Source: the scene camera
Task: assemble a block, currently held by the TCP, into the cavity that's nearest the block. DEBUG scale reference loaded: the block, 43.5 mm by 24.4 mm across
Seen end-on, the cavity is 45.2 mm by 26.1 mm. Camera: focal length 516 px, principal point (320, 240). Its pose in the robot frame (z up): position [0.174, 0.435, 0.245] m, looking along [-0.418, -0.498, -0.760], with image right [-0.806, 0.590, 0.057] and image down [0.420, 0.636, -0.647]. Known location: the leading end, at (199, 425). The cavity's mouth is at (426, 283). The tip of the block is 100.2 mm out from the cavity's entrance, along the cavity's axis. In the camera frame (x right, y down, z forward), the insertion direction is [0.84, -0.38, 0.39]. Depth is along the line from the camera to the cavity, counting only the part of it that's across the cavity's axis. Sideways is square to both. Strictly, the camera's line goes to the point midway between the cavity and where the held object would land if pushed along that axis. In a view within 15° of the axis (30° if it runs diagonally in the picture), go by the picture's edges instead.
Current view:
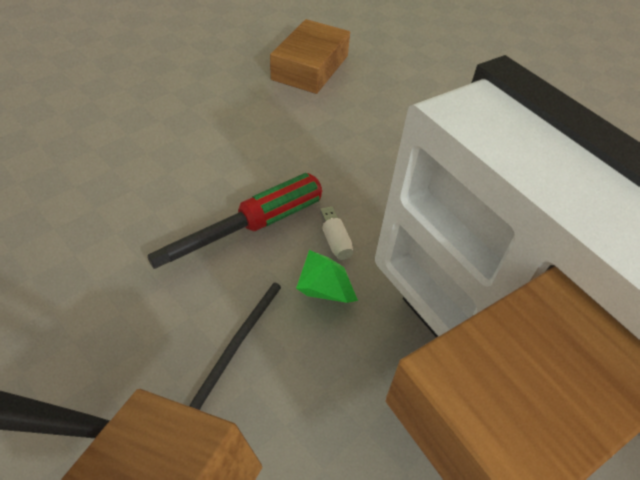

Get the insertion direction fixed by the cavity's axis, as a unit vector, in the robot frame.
[-1.00, 0.06, 0.00]
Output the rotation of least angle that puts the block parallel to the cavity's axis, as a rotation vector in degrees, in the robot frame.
[0, 3, -30]
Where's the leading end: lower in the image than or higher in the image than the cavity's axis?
Lower
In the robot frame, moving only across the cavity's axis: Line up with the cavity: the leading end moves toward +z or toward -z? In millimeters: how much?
1.9 mm +z
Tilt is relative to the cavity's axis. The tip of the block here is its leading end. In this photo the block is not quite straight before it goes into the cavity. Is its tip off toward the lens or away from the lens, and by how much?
Away from the lens, 15°
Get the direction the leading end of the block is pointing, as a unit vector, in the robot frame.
[-0.90, -0.44, -0.04]
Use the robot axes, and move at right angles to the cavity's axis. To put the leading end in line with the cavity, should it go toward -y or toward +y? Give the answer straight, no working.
-y
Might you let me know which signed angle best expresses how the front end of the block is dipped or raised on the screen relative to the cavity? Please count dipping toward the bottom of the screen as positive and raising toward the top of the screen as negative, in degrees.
-26°
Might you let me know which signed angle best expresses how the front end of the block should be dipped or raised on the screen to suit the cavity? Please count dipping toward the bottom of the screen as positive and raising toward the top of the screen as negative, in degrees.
+26°
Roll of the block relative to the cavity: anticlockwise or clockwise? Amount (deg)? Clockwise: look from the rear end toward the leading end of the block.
24° anticlockwise
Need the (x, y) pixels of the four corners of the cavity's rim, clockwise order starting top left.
(396, 224), (474, 306), (455, 342), (386, 264)
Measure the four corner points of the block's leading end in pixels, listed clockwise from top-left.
(139, 388), (235, 423), (262, 464), (169, 427)
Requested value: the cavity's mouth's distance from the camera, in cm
21.2 cm
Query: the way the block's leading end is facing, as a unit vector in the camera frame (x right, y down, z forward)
[0.46, -0.63, 0.63]
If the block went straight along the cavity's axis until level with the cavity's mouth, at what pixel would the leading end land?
(432, 294)
